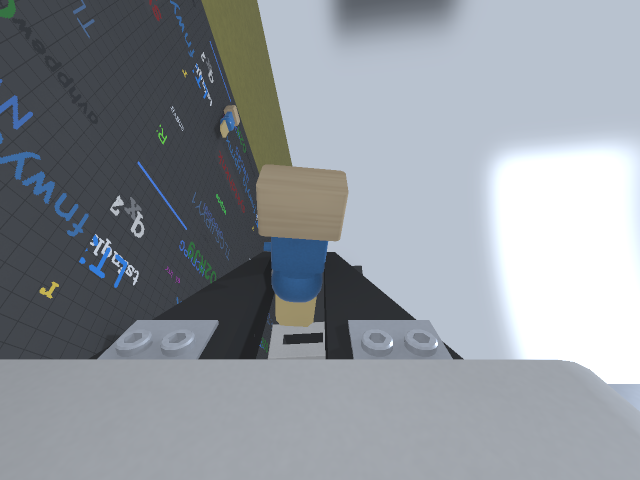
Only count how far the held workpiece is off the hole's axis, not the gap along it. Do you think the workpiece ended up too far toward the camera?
No
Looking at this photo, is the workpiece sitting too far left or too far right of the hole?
It's sitting too far left.
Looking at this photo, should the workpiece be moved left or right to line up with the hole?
It should be moved right.
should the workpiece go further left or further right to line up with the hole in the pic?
further right
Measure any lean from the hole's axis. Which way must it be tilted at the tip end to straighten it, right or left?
right
